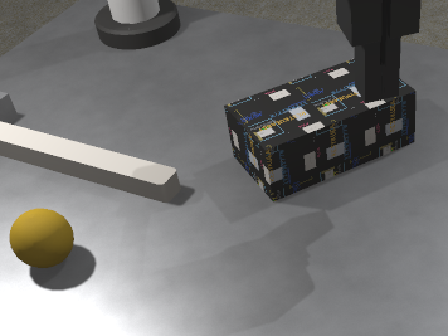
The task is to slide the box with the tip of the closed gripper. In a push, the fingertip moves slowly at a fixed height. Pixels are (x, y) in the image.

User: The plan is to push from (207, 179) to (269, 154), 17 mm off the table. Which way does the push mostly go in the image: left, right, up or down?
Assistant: right

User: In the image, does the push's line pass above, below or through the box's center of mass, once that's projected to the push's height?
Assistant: Through it

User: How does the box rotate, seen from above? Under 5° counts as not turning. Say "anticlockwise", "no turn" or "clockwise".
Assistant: no turn
